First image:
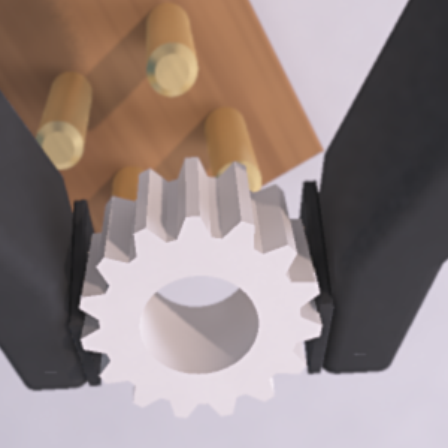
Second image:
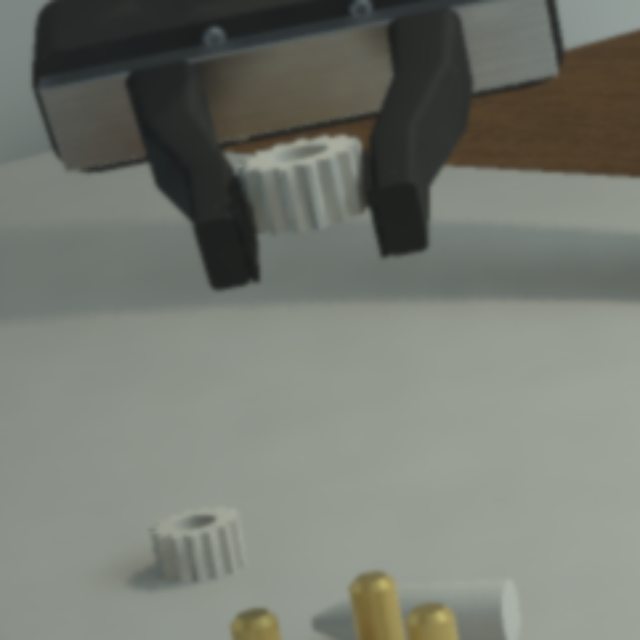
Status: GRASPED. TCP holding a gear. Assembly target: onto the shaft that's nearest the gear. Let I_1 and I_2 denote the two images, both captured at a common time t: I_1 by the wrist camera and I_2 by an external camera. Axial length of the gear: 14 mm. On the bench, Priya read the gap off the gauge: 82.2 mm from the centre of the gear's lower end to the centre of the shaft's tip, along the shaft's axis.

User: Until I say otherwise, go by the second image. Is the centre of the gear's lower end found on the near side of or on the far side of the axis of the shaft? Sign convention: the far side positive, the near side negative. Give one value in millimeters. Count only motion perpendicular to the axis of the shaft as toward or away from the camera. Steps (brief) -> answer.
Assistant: The second image: leading end at (311, 215), shaft at (370, 577)
The first image: leading end at (197, 261), shaft at (172, 72)
Let g be the gap along the axis, d the offset away from the second image's camera, and s the offset to the right in the second image
s ≈ 0.7 mm
In the second image it looks 77.6 mm out along the axis: 0.95 g + 0.32 d = 77.6
In the first image it looks 21.6 mm out along the axis: 0.26 g - 0.97 d - 0.05 s = 21.6
Solving: g = 81.8 mm, d = -0.4 mm
Final answer: -0.4

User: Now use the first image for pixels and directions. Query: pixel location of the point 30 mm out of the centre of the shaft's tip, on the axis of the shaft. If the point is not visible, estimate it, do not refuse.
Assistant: (177, 120)

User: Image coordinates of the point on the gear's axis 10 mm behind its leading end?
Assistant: (198, 307)

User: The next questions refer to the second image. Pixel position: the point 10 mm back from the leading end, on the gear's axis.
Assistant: (302, 171)

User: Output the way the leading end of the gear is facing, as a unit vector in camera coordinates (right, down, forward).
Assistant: [0.20, 0.94, 0.26]

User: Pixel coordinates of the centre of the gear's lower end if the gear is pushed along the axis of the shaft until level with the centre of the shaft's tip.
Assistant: (373, 577)

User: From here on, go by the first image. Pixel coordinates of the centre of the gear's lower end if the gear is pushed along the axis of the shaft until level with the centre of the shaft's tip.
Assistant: (175, 74)

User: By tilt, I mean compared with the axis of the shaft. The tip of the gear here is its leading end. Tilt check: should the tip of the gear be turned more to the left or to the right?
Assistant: left

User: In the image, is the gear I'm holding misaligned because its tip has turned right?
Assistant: Yes
